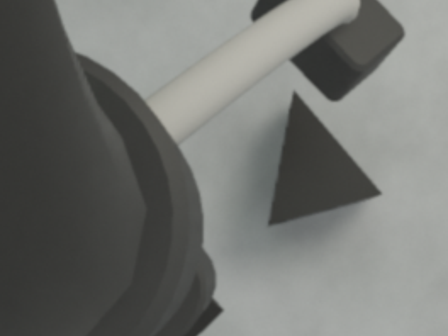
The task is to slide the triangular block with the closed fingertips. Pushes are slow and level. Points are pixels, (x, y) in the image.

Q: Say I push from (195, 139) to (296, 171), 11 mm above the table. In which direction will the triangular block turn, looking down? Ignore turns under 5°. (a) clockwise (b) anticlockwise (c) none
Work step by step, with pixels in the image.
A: In the image, it goes mostly right.
The center of mass is at (312, 173).
The push's line passes through the center of mass.
Pushing right, through the center of mass, slides it with almost no turn.
Answer: c
